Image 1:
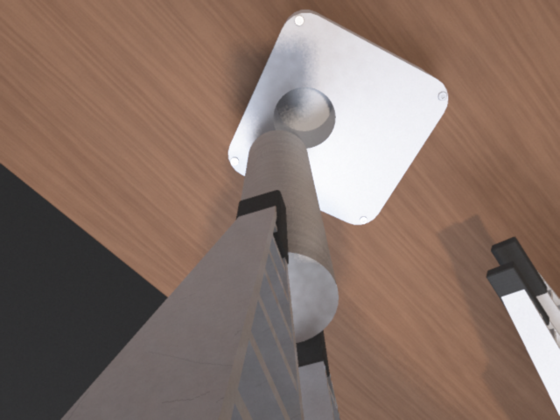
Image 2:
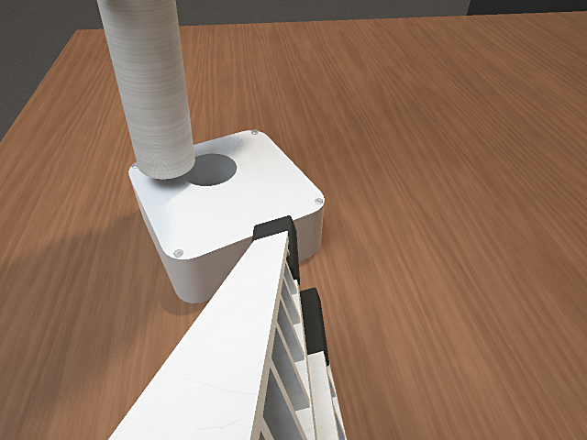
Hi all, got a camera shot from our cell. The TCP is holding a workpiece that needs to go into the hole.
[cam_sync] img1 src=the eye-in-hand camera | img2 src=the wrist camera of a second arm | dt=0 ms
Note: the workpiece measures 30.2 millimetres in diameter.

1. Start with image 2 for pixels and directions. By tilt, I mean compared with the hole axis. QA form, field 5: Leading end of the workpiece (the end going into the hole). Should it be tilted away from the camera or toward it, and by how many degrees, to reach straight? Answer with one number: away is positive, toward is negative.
-2°

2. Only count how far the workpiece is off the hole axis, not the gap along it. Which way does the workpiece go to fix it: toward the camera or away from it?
Away from the camera, 1.1 mm.

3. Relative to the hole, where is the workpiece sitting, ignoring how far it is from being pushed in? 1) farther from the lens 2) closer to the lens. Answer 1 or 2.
2

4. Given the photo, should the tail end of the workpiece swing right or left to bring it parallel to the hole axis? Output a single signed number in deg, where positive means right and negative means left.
-3

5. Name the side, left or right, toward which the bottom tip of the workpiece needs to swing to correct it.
right

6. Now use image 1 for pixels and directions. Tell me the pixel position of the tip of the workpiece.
(278, 159)

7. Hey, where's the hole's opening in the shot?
(304, 118)

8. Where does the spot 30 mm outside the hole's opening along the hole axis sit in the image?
(304, 136)

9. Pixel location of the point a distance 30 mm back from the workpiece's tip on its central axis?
(278, 182)

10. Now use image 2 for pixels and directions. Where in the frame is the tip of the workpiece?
(166, 161)

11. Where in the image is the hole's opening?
(209, 169)

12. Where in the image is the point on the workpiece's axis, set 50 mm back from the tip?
(150, 72)

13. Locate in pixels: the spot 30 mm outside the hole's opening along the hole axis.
(202, 122)

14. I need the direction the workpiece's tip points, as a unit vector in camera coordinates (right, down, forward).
[-0.07, 0.71, 0.70]

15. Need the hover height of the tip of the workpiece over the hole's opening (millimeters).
10.4 mm

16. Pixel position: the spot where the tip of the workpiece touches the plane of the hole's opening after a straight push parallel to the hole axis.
(170, 176)

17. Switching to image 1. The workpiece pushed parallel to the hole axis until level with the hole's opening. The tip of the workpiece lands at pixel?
(279, 152)

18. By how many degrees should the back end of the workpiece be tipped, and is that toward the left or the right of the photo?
3°, toward the left.

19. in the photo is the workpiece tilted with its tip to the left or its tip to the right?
left
